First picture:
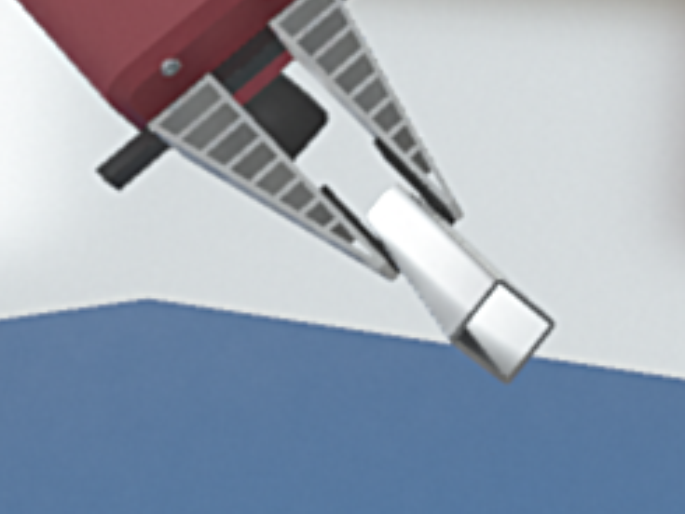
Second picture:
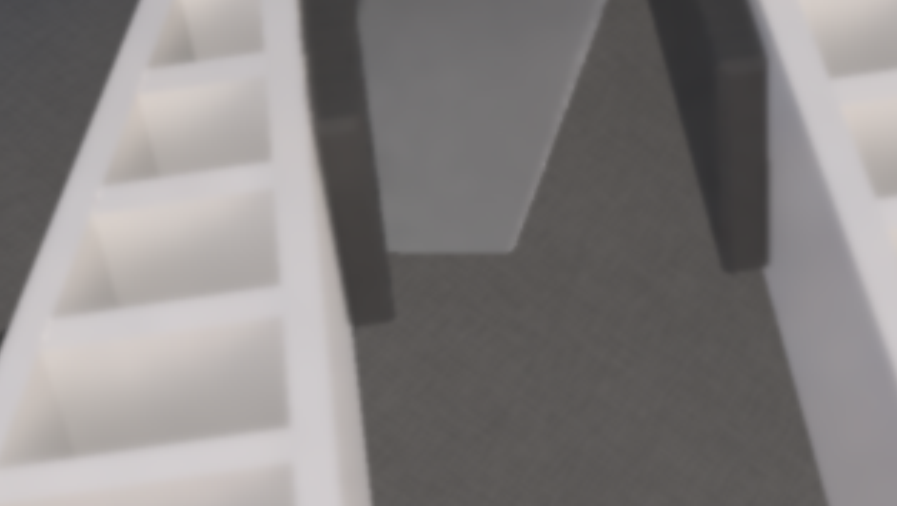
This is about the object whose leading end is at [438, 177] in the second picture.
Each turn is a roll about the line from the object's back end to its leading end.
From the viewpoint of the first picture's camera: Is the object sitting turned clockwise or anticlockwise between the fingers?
anticlockwise
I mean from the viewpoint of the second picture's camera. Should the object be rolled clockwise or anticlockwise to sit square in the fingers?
anticlockwise
